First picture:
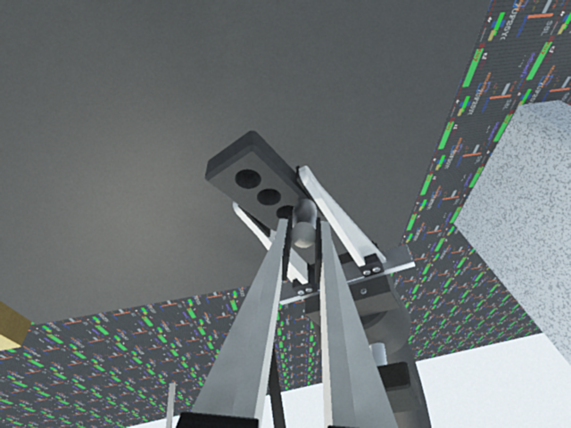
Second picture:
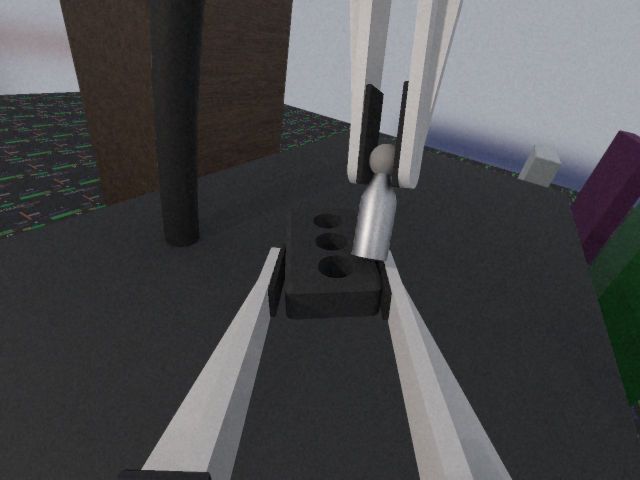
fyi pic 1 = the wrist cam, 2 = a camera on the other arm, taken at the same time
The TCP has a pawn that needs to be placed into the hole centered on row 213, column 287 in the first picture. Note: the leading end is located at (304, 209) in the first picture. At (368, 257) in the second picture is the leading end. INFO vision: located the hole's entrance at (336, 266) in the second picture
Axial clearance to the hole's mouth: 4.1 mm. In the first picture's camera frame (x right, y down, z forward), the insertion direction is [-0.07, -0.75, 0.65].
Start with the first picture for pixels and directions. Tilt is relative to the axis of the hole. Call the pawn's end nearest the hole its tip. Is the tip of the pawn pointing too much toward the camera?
No
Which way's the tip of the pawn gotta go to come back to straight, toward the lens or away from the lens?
Toward
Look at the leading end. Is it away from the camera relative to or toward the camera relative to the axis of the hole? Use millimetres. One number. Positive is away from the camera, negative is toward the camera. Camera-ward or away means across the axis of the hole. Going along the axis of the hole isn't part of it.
-6
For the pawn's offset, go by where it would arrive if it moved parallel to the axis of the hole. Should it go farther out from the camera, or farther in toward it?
Farther out from the camera, 6 mm.
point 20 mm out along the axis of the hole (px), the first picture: (289, 237)
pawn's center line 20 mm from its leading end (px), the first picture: (304, 220)
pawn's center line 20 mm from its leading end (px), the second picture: (377, 209)
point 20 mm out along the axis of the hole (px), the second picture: (338, 224)
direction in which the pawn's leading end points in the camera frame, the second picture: [-0.16, 0.99, 0.06]
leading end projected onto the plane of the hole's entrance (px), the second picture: (368, 265)
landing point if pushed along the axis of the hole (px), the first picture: (304, 204)
